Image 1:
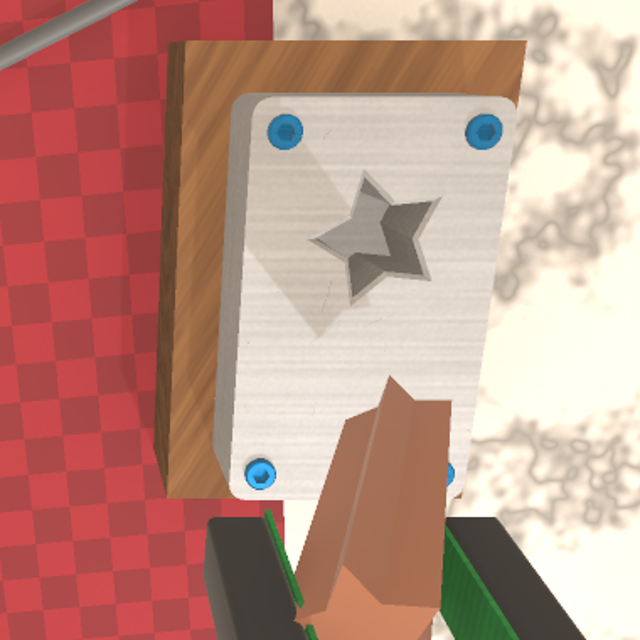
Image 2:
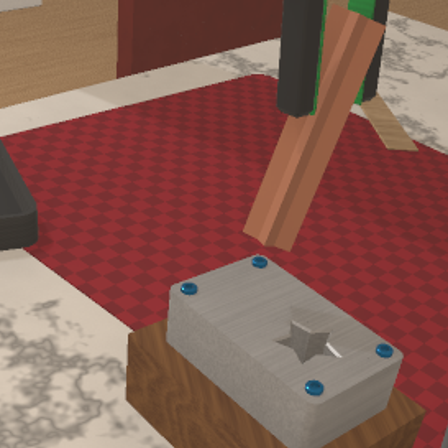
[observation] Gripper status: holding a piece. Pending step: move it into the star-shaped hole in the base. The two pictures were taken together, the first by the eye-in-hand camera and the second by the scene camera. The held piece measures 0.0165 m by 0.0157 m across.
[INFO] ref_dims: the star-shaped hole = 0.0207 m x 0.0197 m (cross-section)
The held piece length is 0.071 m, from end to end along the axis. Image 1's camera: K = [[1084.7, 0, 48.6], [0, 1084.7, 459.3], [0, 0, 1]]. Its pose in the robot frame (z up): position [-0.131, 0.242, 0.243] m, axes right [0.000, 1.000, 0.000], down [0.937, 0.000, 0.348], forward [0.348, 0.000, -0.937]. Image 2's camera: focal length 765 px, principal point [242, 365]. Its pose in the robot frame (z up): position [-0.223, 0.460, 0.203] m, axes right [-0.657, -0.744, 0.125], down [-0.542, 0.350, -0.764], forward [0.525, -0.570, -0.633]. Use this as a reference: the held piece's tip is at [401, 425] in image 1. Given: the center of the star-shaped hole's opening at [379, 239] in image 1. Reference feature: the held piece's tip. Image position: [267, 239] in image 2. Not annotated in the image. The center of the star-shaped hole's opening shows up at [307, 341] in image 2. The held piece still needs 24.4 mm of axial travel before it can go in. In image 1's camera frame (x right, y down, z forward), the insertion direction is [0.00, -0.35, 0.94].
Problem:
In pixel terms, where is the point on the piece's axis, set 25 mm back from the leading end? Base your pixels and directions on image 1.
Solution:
[390, 481]

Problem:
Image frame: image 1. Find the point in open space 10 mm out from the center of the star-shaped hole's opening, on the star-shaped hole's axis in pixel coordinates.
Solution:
[396, 248]

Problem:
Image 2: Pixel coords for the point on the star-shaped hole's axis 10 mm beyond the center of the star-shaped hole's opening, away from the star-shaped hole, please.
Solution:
[313, 317]

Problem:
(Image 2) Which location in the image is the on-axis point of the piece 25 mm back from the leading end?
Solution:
[297, 166]

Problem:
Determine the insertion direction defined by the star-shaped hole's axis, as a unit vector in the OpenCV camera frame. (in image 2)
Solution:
[-0.13, 0.76, 0.63]

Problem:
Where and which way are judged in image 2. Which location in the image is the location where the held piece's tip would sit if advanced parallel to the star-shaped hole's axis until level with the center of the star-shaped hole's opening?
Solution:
[256, 301]

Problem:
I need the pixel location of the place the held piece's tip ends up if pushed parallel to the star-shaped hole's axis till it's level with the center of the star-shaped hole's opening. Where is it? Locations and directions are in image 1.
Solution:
[360, 382]

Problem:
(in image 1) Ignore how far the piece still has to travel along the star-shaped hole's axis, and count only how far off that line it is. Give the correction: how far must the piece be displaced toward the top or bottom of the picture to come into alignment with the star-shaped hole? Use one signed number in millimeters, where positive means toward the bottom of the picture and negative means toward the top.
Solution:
-25.7 mm

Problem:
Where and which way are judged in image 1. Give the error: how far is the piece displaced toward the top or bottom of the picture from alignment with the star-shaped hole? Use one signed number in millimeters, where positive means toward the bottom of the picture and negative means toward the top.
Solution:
+25.7 mm

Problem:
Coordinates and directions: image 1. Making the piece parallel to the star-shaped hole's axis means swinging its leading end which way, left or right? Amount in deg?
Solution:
20 deg left

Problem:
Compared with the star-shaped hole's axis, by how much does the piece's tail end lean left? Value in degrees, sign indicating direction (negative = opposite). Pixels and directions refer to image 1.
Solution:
20

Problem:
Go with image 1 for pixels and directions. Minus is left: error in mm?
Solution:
-0.7 mm

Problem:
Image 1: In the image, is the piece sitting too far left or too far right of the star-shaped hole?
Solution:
Left

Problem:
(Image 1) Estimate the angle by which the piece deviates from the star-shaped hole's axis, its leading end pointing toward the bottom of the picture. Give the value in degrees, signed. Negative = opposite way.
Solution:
-1

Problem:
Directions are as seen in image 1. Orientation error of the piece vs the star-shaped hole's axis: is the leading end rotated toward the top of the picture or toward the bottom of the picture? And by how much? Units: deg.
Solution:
1 deg up

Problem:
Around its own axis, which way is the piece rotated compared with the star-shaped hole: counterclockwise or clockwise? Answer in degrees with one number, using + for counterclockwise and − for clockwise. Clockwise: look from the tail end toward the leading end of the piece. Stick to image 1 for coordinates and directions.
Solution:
0

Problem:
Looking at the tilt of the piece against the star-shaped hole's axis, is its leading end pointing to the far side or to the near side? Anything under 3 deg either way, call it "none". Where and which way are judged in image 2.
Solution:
Near side

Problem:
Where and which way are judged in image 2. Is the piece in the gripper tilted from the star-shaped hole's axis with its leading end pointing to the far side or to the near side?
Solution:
Near side
